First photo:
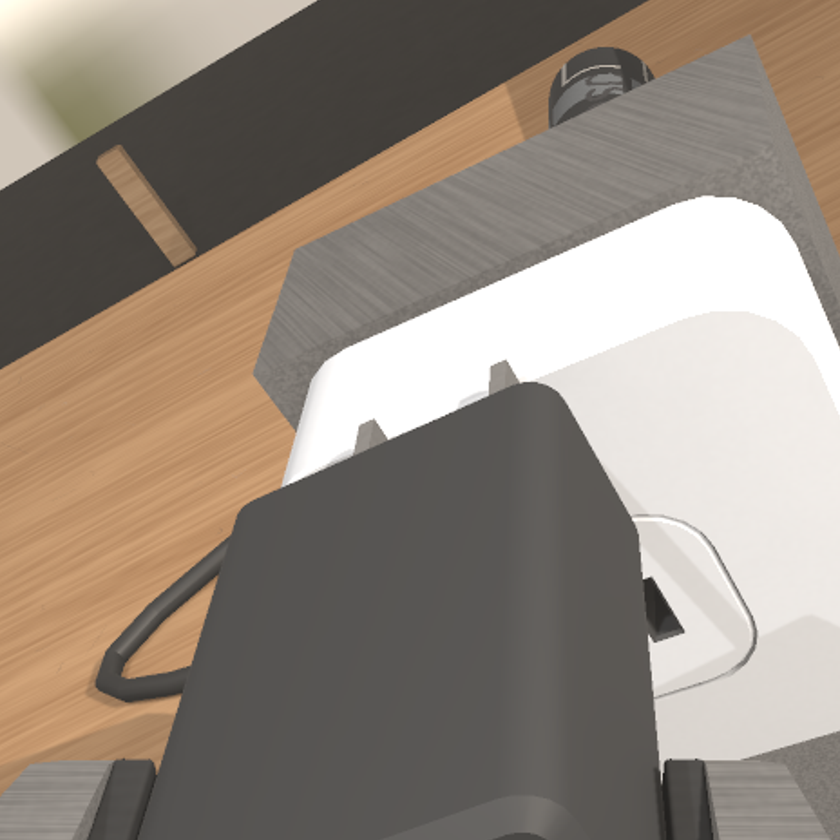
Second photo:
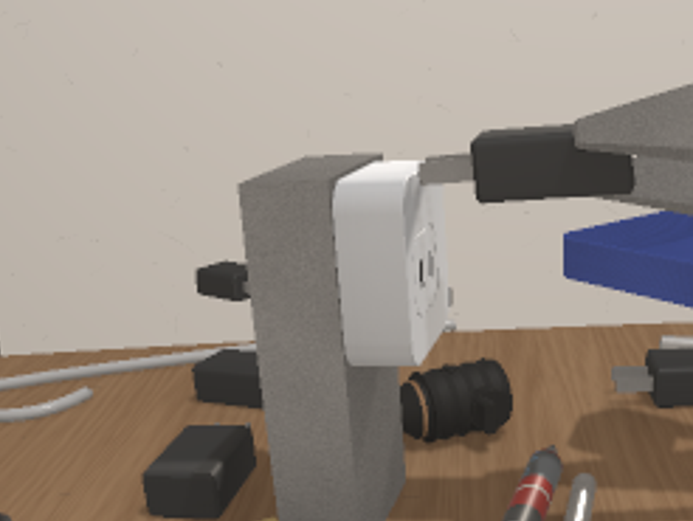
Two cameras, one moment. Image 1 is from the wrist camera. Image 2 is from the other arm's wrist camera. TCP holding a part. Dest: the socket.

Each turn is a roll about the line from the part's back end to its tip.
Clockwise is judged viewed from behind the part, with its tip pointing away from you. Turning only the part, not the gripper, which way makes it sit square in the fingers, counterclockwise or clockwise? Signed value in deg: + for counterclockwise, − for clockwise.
-27
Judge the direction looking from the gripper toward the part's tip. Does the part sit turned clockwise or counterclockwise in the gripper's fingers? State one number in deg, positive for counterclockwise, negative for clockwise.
27
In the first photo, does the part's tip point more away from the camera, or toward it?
away
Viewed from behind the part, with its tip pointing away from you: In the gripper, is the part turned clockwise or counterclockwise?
counterclockwise
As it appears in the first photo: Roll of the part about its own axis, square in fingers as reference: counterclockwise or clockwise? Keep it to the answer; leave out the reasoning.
counterclockwise
